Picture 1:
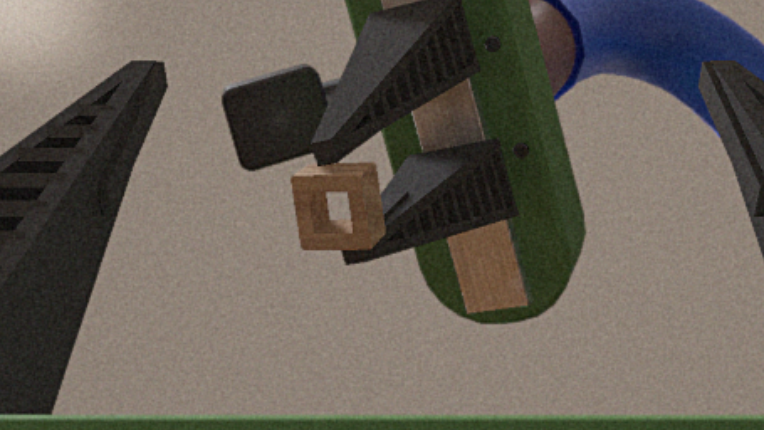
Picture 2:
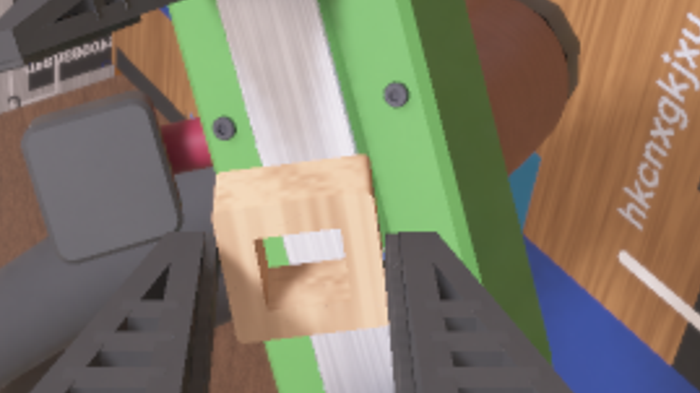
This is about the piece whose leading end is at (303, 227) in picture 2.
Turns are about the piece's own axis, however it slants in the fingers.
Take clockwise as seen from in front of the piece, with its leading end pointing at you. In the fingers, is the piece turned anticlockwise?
No

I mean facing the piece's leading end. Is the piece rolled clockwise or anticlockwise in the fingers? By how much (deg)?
Clockwise, 8.4°

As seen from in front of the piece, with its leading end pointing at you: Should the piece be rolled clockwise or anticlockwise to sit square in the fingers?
Anticlockwise

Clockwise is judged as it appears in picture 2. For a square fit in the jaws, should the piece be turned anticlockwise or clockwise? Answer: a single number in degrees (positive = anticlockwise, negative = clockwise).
-8.4
